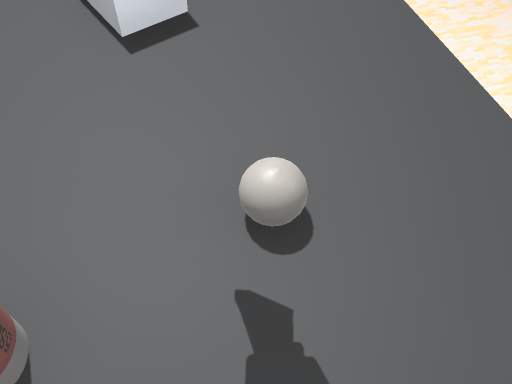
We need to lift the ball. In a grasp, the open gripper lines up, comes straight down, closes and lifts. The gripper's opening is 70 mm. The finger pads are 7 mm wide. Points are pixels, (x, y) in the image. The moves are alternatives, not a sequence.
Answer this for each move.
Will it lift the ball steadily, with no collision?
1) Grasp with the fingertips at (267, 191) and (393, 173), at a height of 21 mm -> No
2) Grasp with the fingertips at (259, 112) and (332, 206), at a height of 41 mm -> No
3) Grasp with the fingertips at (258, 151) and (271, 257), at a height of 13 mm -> Yes
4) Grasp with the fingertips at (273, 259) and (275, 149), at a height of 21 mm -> Yes
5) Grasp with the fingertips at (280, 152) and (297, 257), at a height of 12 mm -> Yes
